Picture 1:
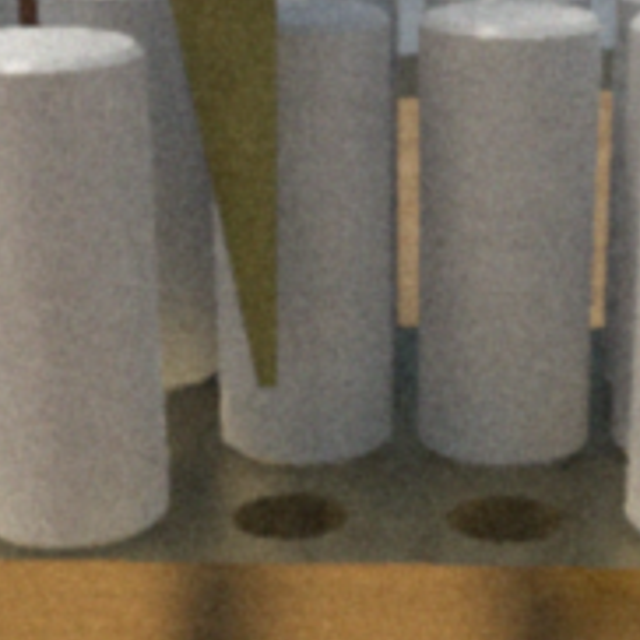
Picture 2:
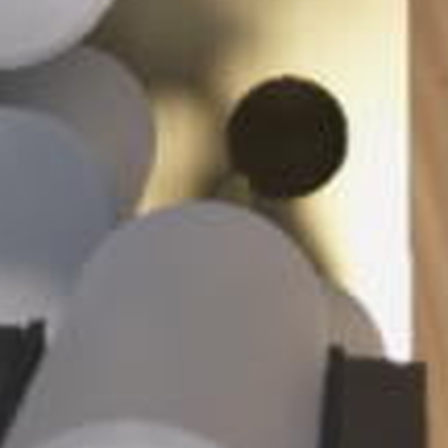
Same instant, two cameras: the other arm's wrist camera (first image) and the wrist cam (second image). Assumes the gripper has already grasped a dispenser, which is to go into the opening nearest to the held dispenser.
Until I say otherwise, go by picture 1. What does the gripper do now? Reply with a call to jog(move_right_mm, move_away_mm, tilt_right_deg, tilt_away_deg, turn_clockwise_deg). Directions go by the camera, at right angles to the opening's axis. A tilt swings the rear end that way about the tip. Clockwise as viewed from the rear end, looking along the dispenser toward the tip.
jog(2.2, -5.5, 5, -3, 0)
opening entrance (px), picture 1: (290,516)
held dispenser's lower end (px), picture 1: (267,385)
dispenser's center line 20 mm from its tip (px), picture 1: (248,215)
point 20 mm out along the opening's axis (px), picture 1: (286,352)
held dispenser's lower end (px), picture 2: (237,185)
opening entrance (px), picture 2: (288,137)
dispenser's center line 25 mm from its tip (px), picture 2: (218,254)
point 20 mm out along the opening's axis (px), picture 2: (288,167)
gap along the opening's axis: 14.1 mm
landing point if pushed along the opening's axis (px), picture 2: (240,163)
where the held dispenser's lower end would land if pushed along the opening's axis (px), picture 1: (271,498)
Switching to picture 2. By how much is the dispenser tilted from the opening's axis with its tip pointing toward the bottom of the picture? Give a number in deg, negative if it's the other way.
-5
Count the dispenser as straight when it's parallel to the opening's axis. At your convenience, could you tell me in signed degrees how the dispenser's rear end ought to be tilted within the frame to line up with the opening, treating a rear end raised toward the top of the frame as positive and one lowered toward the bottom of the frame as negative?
+5°
